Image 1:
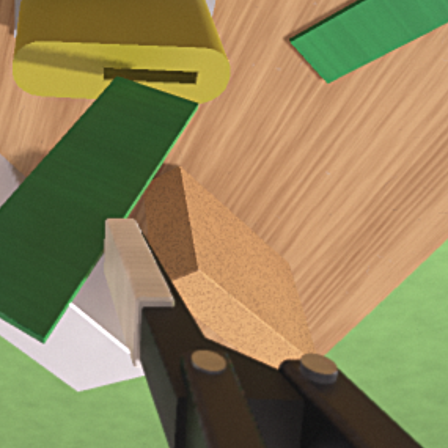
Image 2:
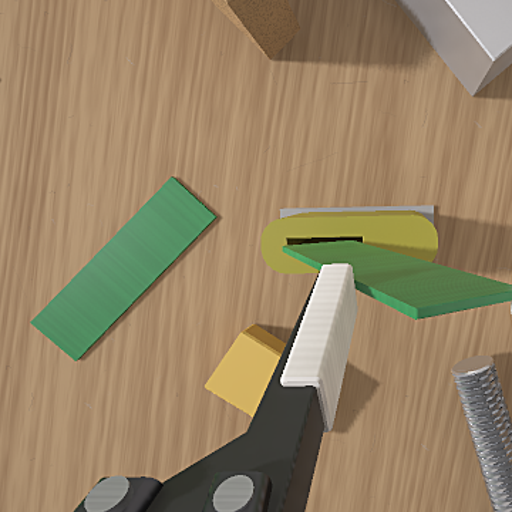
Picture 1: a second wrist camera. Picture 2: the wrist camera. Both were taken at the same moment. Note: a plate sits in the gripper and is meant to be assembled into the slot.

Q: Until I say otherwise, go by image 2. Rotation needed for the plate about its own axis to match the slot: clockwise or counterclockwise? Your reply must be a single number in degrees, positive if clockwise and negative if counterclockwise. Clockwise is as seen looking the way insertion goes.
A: 0
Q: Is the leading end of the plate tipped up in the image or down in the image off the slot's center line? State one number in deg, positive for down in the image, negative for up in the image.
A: -1
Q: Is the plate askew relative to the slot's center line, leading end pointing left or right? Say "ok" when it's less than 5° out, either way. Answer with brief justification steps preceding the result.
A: Leading end at [318, 245]
50 mm back along its center line: [379, 267]
If it were straight, that would be at [284, 271]
The difference has a component of 91.1 px right
At about 3.91 px/mm, that's 91.1 / 3.91 = 23.3 mm
Its rear end leans asin(23.3 / 50) = 28° that way, so its leading end points left
Final answer: left
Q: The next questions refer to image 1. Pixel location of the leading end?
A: [156, 91]
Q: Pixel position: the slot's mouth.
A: [149, 76]
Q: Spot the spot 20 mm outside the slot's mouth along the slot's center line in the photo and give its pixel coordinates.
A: [156, 116]
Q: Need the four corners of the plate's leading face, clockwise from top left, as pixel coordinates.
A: [116, 75], [199, 102], [198, 108], [116, 81]
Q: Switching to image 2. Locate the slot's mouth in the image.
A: [325, 243]
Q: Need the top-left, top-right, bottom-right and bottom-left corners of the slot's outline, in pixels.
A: [287, 238], [362, 236], [362, 248], [287, 250]
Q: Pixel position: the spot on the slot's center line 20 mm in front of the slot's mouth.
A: [316, 250]
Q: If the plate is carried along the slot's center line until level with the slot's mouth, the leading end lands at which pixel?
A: [321, 243]
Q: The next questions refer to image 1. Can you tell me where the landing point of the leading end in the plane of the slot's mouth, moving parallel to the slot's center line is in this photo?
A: [153, 76]
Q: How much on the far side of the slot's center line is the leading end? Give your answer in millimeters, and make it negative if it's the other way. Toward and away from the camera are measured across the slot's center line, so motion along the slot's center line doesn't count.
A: 0.5
